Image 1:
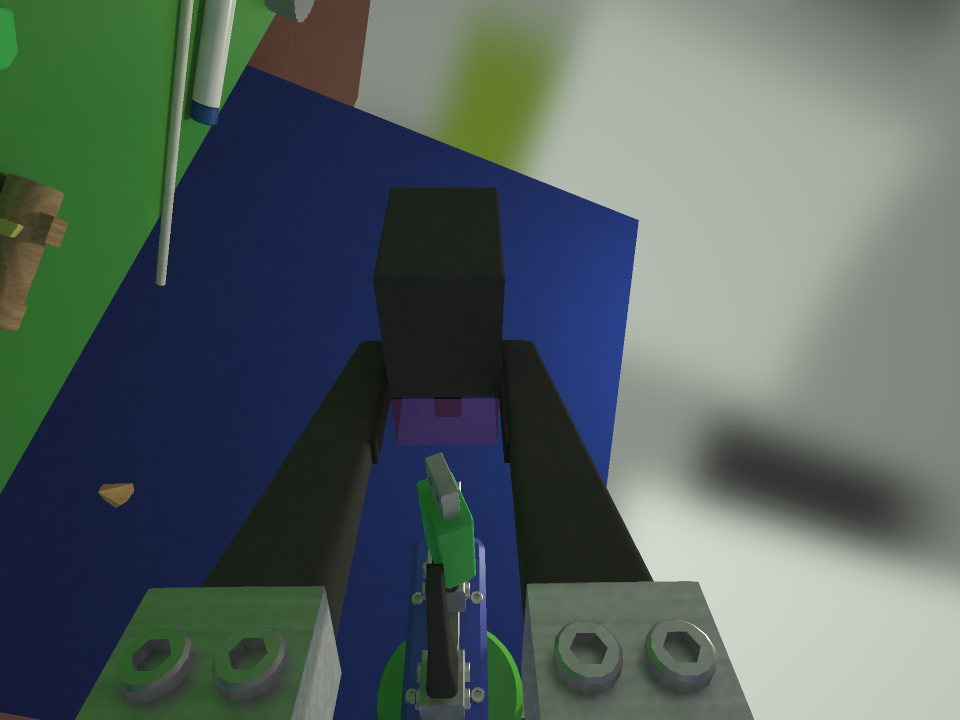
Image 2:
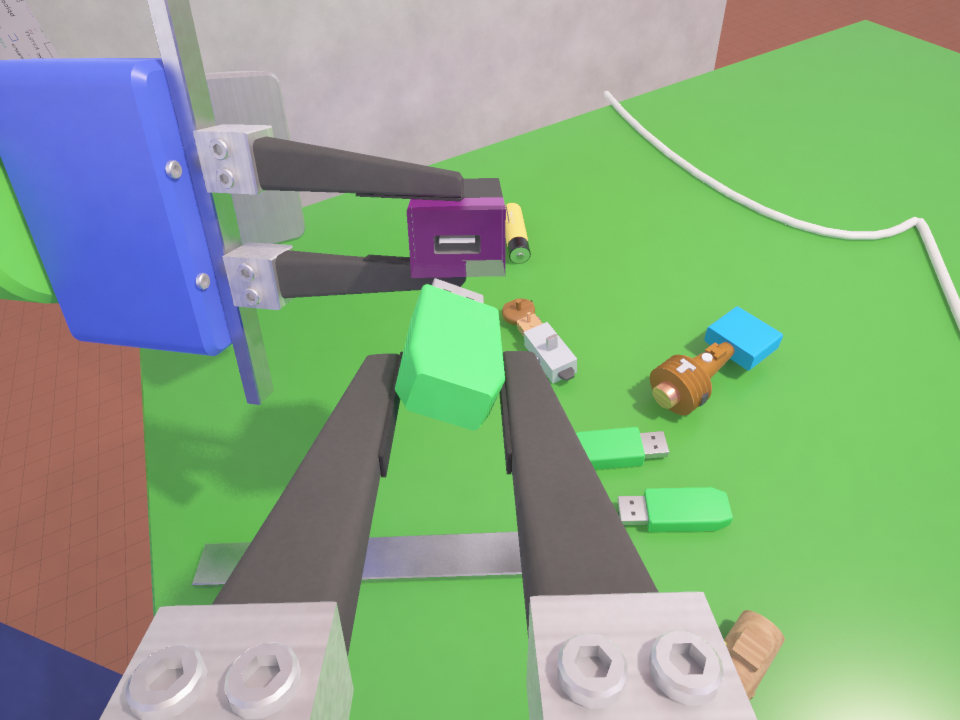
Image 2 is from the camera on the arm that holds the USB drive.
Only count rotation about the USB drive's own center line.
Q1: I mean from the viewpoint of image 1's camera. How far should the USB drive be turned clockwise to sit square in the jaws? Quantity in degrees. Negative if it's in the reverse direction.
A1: 21

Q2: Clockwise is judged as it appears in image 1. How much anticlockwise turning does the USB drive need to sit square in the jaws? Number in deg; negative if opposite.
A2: -21

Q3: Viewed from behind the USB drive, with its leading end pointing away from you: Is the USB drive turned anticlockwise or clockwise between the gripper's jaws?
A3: clockwise

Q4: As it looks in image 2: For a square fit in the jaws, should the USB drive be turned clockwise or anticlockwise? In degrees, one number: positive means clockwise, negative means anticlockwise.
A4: -21

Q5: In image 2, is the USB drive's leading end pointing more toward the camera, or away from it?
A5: away
